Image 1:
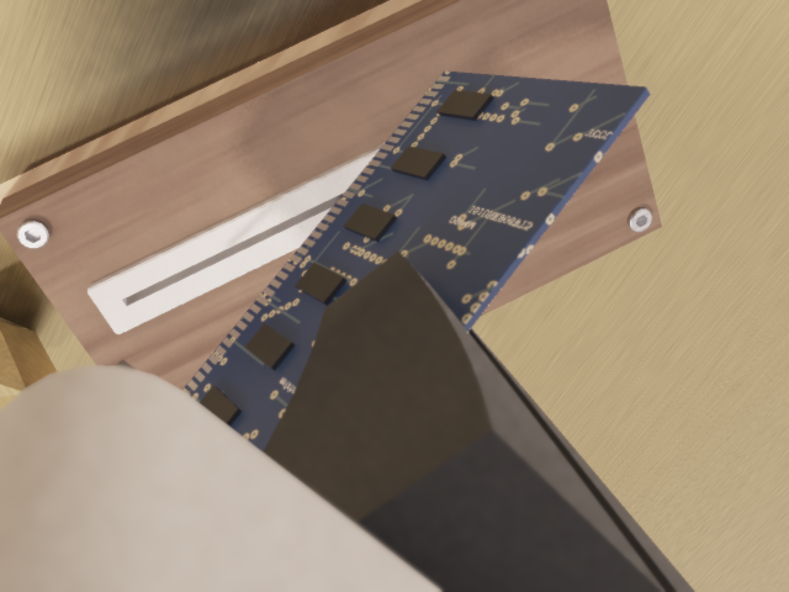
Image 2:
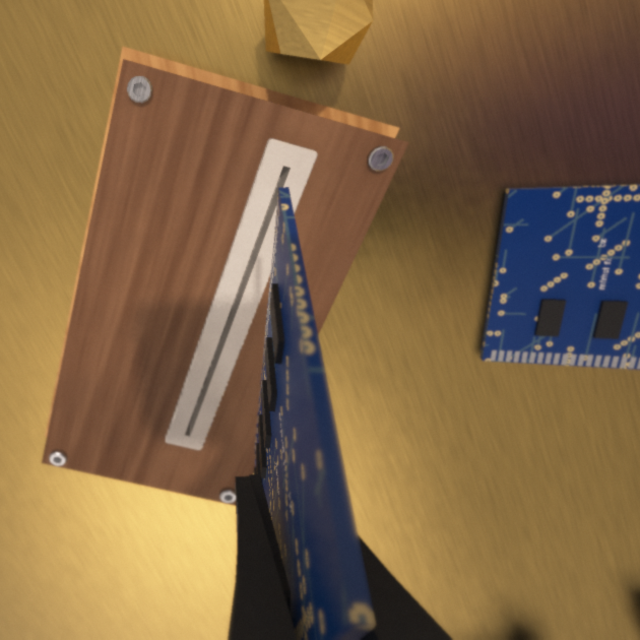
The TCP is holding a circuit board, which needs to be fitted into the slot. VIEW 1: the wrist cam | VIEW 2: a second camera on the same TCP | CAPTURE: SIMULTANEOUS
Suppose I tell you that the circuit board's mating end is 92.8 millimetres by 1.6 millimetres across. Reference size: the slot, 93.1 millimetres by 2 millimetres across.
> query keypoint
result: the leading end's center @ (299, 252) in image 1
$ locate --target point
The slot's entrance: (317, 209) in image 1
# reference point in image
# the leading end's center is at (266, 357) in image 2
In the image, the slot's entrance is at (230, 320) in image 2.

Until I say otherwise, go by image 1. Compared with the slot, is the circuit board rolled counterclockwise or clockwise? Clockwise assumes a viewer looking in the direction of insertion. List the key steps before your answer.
Across its leading end, its midline runs from (147, 436) to (438, 82)
Matched to the slot, that would run from (96, 388) to (469, 138)
So it's rolled about 18° counterclockwise
Final answer: Counterclockwise
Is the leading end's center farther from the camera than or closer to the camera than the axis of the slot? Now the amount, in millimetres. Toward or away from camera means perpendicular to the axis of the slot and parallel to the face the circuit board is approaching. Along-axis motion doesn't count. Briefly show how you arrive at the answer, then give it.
Image 1: leading end at (299, 252), slot at (317, 209)
Image 2: leading end at (266, 357), slot at (230, 320)
Let g be the gap along the axis, d the offset away from image 1's camera, and s the offset to the right in image 1
s ≈ -7.1 mm
In image 1 it looks 5.7 mm out along the axis: 0.39 g + 0.92 d + 0.04 s = 5.7
In image 2 it looks 9.5 mm out along the axis: 0.53 g - 0.39 d + 0.75 s = 9.5
Solving: g = 25.0 mm, d = -4.1 mm
Final answer: Closer, 4.1 mm
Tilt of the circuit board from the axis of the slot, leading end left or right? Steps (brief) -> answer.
Leading end at (299, 252)
20 mm back along its center line: (349, 277)
If it were straight, that would be at (317, 298)
The difference has a component of 37.8 px right
At about 5.84 px/mm, that's 37.8 / 5.84 = 6.5 mm
Its rear end leans asin(6.5 / 20) = 19° that way, so its leading end points left
Final answer: Left
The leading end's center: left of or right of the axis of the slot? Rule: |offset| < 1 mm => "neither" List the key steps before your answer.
Leading end at (299, 252), slot at (317, 209)
Gap along the axis ≈ 24.8 mm
Pushed straight in, it lands at (280, 206)
Its miss has a component of 32.6 px left
Scale that way ≈ 4.61 px/mm
Offset = 32.6 / 4.61 = 7.1 mm
Final answer: Left
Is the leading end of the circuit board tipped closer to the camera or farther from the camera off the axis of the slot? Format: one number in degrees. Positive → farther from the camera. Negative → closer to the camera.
2
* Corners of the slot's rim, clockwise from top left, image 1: (130, 295), (498, 118), (501, 126), (134, 302)
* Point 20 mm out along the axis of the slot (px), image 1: (335, 245)
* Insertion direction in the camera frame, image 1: [-0.25, -0.44, 0.86]
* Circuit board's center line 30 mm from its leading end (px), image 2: (277, 500)
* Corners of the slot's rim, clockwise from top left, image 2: (280, 173), (287, 175), (191, 432), (186, 430)
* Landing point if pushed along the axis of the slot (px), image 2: (252, 303)
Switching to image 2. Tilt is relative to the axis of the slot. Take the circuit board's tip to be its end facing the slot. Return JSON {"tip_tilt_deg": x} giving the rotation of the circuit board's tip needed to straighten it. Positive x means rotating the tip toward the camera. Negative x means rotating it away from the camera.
{"tip_tilt_deg": -17}
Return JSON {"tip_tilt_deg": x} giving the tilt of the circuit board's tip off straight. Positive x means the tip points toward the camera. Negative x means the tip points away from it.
{"tip_tilt_deg": 17}
